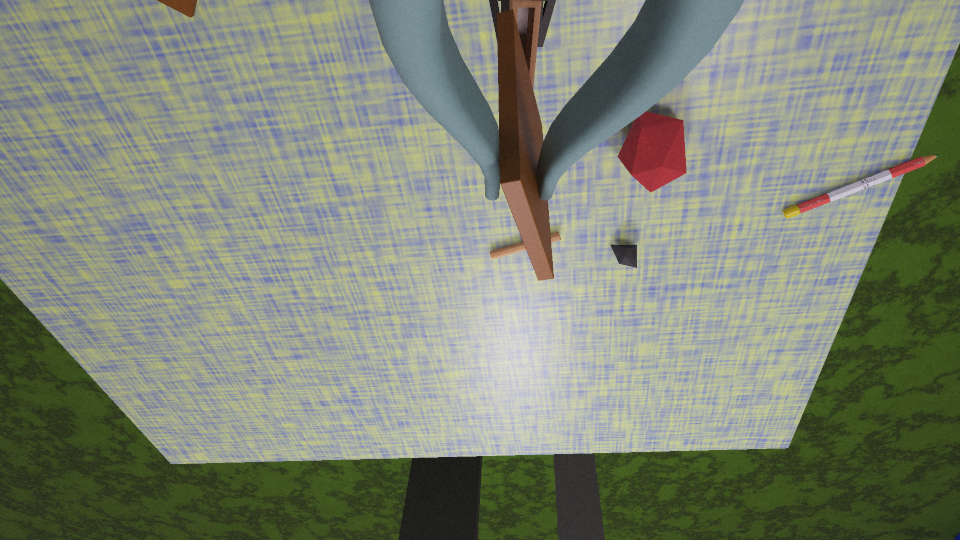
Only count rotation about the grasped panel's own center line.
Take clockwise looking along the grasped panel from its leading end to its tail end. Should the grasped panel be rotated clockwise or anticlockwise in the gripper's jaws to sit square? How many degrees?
anticlockwise, 16 degrees
